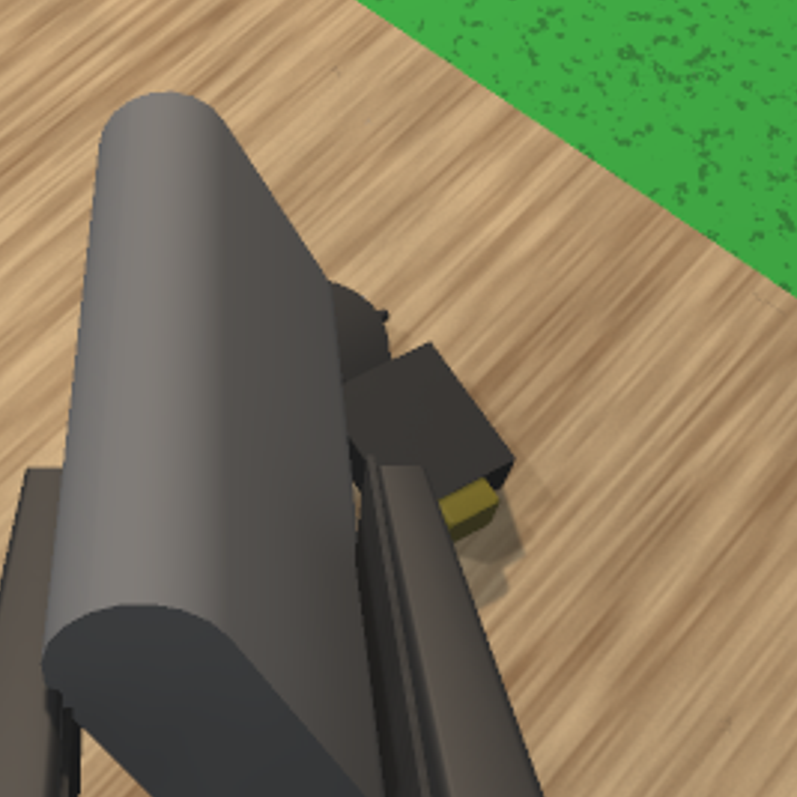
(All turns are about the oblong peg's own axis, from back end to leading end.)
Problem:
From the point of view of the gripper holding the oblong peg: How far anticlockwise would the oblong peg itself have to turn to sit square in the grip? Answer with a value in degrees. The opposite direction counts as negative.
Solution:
-31.1

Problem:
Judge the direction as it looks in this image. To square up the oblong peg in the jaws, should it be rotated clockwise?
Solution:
Yes
